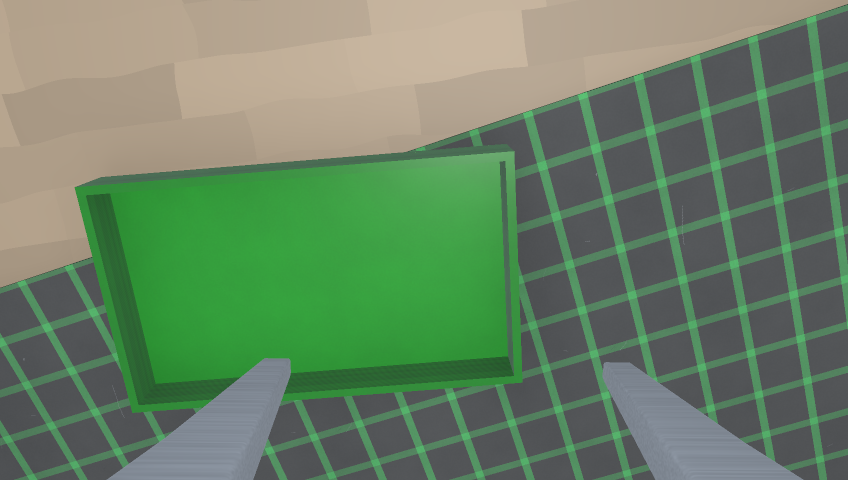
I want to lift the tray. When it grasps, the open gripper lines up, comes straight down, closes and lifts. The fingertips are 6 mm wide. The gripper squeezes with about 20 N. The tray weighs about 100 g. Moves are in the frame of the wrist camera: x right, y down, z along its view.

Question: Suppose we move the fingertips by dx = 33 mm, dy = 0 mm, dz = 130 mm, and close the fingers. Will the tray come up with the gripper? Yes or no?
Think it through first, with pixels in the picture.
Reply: Open fingertips: (416, 310) and (591, 312)
Their height above the table: 13 mm
Way in: clear.
The fingers overlap it by 11 mm from their tips.
Width at the pads: 4 mm
Once gripped, the pads press on it about 5° from head-on.
Weight: about 100 g
Center of mass: (316, 277), 98 mm horizontally from the middle of where it's gripped
The pads can hold that.
Answer: Yes
